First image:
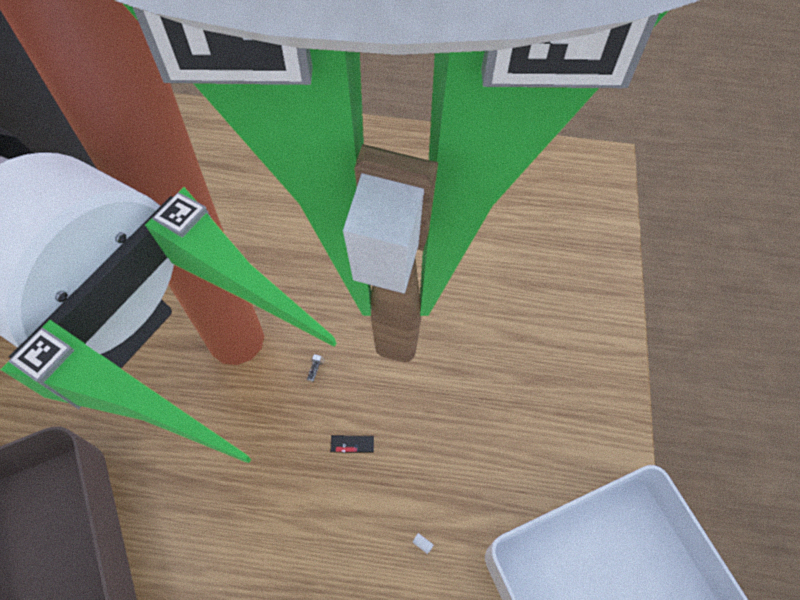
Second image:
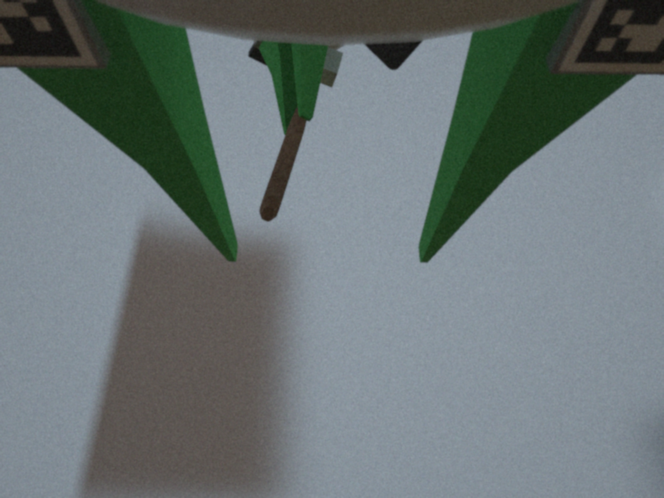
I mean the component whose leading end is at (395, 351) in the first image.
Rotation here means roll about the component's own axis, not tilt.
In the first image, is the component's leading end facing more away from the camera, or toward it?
Away
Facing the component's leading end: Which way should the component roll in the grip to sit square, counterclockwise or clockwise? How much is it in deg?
Clockwise, 15°
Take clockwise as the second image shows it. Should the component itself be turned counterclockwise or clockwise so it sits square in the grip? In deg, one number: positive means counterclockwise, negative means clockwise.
-15
